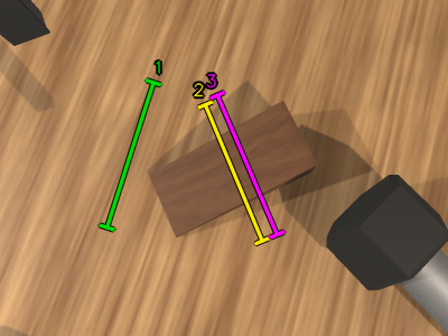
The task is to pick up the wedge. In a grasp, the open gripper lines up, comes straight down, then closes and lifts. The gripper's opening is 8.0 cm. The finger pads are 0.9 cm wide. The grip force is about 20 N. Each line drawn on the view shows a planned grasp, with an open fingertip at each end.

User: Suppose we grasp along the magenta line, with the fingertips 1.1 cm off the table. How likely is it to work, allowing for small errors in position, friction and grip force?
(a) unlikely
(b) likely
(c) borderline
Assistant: b
